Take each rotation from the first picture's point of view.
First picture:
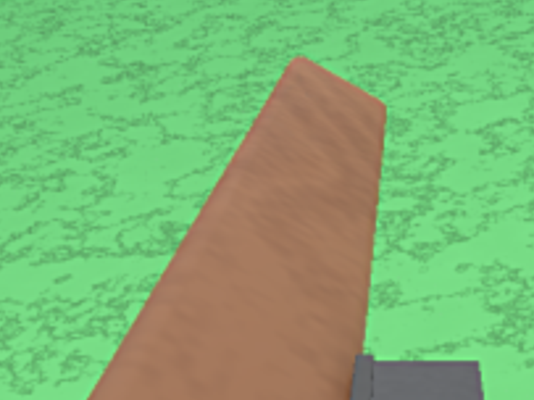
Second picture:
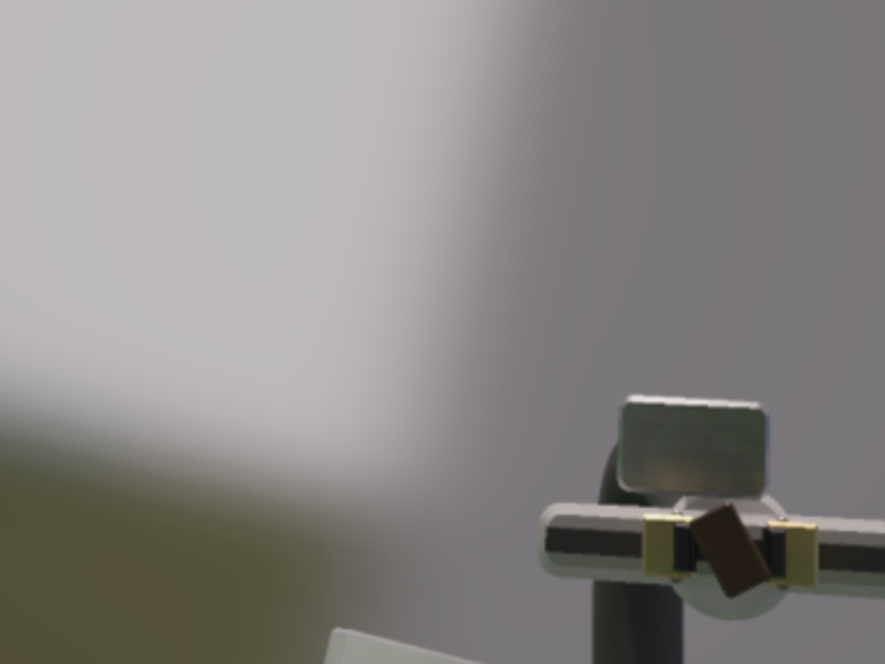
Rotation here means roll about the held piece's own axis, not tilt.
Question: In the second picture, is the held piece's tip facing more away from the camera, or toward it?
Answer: Toward
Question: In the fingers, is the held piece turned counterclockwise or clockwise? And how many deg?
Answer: Clockwise, 29°
